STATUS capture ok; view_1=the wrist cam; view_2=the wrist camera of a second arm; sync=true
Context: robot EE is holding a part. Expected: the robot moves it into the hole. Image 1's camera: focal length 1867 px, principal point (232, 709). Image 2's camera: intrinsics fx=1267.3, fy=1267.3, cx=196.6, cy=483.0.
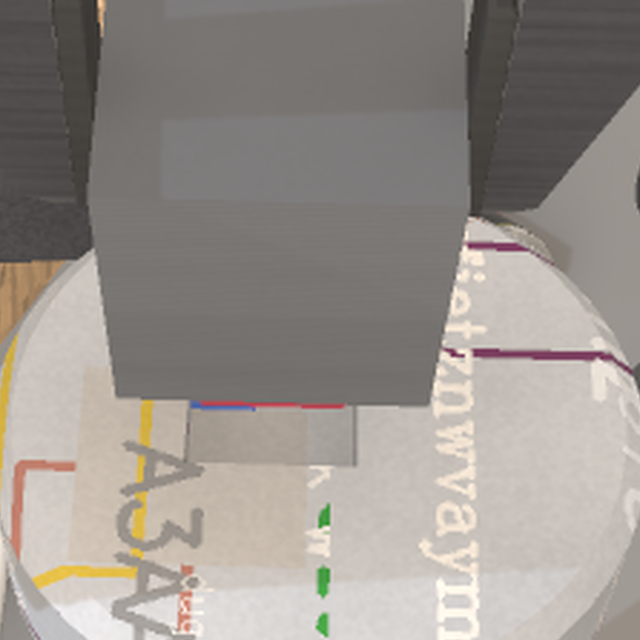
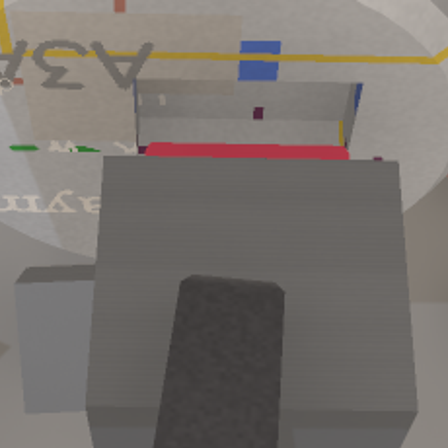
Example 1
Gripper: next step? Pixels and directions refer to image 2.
It's lined up and straight, so slide it straight in.

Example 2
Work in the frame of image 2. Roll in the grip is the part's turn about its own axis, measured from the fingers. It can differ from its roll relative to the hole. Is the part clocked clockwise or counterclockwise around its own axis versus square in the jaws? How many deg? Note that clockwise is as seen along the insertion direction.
0°

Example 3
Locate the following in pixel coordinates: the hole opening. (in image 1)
(273, 363)

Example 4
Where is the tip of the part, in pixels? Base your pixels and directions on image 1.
(274, 321)

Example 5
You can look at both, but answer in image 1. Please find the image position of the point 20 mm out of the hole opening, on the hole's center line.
(278, 211)

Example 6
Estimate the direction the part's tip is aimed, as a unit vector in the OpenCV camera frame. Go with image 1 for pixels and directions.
[0.00, 0.46, 0.89]

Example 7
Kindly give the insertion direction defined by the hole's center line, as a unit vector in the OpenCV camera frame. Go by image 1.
[0.00, 0.46, 0.89]

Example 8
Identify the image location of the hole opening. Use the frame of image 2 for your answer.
(244, 125)

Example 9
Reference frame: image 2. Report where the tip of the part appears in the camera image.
(244, 177)

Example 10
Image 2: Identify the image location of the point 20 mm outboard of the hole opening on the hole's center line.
(244, 303)

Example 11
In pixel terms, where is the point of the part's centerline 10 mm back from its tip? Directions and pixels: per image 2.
(244, 266)

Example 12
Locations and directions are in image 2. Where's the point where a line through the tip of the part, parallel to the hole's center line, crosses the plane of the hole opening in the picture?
(244, 125)

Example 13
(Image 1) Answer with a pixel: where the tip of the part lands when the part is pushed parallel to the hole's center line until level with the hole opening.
(273, 363)
